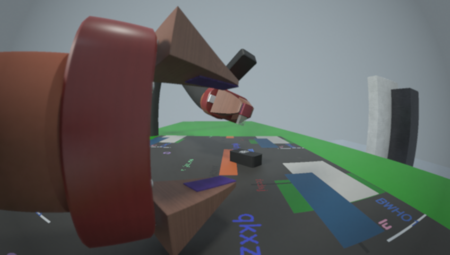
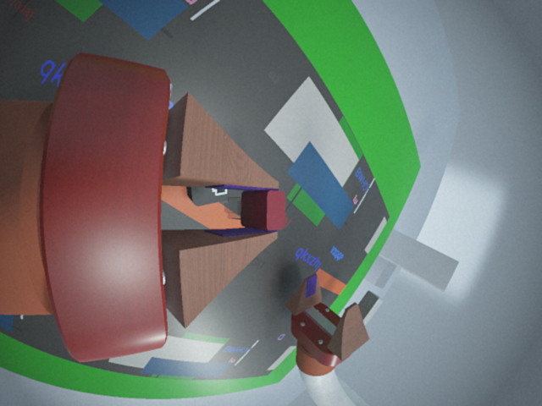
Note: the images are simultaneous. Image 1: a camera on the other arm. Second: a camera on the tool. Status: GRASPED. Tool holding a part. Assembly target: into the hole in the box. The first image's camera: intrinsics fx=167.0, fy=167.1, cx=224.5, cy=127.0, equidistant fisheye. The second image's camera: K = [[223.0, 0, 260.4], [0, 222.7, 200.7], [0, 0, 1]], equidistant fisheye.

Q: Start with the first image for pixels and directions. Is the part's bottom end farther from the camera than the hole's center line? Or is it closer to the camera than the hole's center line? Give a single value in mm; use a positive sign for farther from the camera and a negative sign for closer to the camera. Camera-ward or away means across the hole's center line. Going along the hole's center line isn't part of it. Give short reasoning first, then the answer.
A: The first image: tip at (240, 124), hole at (244, 151)
The second image: tip at (232, 207), hole at (220, 185)
Let g be the gap along the axis, d the offset away from the first image's camera, and s the offset to the right in the first image
s ≈ -7.3 mm
In the first image it looks 41.8 mm out along the axis: 0.97 g + 0.23 d = 41.8
In the second image it looks 12.5 mm out along the axis: 0.46 g - 0.88 d + 0.09 s = 12.5
Solving: g = 41.5 mm, d = 6.7 mm
So: 6.7
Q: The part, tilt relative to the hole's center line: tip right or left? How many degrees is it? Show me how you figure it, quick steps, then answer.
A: Tip at (240, 124)
30 mm back along its center line: (246, 106)
If it were straight, that would be at (240, 105)
The difference has a component of 6.5 px right
At about 0.64 px/mm, that's 6.5 / 0.64 = 10.2 mm
Its tail end leans asin(10.2 / 30) = 20° that way, so its tip points left
So: 20° left
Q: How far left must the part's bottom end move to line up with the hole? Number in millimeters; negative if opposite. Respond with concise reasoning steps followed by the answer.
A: Tip at (240, 124), hole at (244, 151)
Gap along the axis ≈ 41.4 mm
Pushed straight in, it lands at (239, 150)
Its miss has a component of 4.6 px left
Scale that way ≈ 0.63 px/mm
Offset = 4.6 / 0.63 = 7.3 mm
So: -7.3
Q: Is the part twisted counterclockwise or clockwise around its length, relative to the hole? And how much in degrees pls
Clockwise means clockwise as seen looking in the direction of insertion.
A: 14° clockwise
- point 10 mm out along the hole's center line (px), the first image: (244, 145)
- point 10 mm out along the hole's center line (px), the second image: (226, 189)
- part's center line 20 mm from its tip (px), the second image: (256, 209)
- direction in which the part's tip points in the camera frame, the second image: [-0.68, -0.01, 0.73]
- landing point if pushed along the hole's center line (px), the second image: (208, 187)
